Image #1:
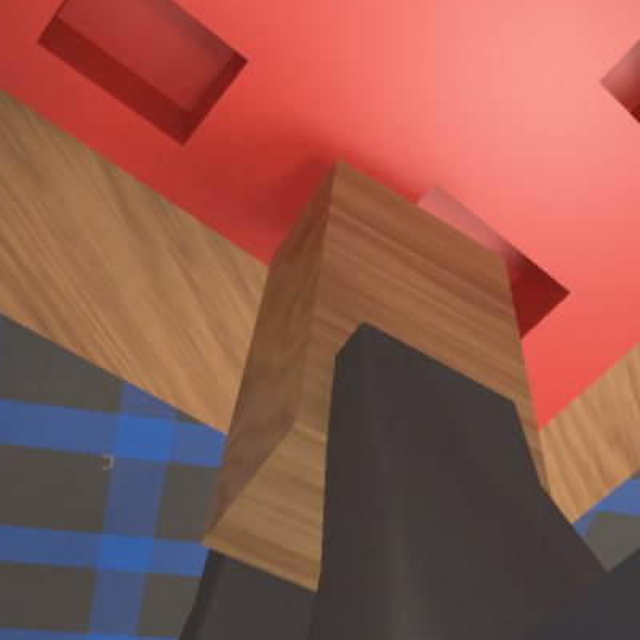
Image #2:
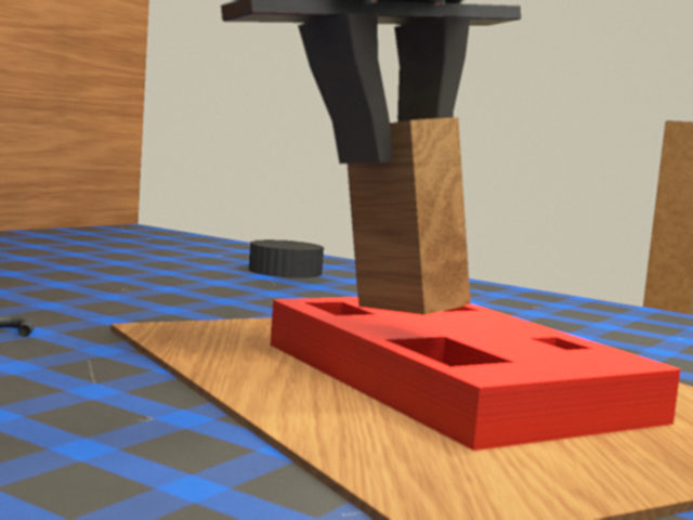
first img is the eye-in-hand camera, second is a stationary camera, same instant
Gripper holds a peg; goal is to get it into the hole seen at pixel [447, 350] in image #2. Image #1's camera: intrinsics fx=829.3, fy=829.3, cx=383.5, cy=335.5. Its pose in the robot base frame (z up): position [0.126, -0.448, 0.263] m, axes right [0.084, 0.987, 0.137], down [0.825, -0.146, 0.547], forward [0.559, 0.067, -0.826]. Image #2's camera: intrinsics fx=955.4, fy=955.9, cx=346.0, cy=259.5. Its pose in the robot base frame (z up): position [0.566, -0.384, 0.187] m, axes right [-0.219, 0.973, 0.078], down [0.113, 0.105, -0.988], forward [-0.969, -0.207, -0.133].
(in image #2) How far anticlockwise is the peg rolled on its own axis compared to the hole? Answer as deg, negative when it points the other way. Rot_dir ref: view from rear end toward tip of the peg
9

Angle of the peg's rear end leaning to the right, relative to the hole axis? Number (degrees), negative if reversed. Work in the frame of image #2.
-9

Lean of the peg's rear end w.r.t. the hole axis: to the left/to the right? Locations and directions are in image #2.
left

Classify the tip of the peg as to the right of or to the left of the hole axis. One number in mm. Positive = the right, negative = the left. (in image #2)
-14.2

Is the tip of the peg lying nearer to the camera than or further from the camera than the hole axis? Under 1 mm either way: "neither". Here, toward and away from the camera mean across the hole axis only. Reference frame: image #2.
further

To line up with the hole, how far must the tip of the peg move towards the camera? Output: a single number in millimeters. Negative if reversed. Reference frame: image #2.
18.6
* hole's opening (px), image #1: [460, 288]
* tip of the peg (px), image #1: [387, 257]
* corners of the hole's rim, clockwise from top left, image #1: [436, 182], [571, 292], [480, 378], [343, 283]
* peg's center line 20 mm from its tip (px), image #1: [386, 315]
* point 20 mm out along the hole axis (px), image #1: [481, 338]
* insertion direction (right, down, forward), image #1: [-0.14, -0.55, 0.83]
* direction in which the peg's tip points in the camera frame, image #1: [0.02, -0.58, 0.81]
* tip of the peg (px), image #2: [413, 305]
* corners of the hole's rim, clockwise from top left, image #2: [383, 339], [444, 336], [515, 362], [450, 367]
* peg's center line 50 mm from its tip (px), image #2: [404, 176]
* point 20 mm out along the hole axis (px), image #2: [452, 297]
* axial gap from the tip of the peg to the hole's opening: 12.3 mm
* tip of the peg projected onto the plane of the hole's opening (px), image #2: [410, 336]
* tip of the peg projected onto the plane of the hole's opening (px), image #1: [379, 229]
